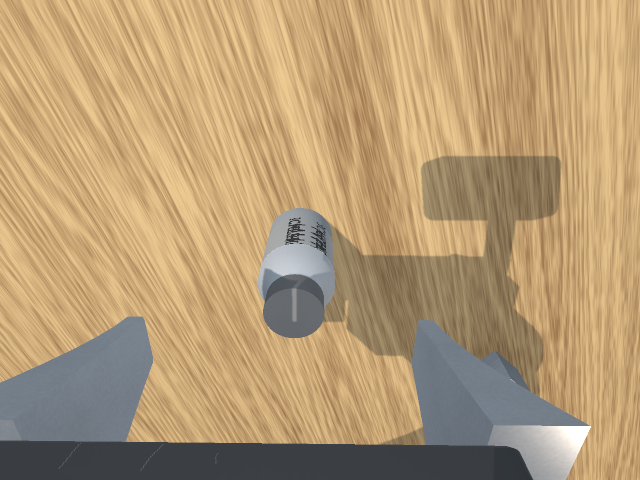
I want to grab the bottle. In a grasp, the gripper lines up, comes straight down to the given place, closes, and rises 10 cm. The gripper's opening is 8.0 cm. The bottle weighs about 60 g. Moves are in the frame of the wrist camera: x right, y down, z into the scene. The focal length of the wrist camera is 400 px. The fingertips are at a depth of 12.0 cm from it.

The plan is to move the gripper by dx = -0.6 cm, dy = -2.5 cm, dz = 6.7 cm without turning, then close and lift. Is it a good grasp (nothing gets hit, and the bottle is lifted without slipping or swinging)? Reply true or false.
false

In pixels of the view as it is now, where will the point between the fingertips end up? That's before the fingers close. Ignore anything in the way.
[283, 250]

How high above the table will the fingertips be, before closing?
6.3 cm

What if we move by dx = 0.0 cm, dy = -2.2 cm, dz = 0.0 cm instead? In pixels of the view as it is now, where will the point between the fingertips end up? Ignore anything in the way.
[282, 267]
